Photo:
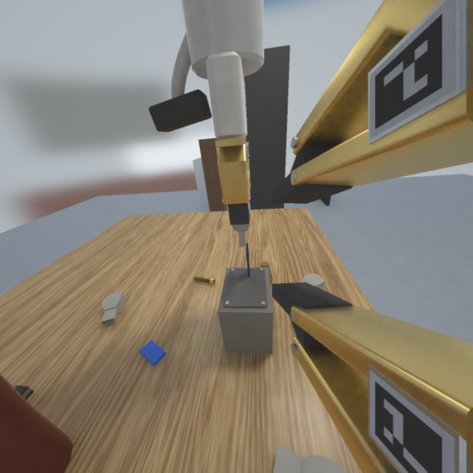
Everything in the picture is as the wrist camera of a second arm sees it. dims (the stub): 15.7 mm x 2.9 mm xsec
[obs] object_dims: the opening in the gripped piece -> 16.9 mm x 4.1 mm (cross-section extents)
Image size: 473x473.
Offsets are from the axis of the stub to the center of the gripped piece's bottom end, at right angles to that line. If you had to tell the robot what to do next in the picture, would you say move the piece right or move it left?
I'd say move it right.
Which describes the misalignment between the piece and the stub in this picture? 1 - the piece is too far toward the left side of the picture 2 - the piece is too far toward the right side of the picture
1
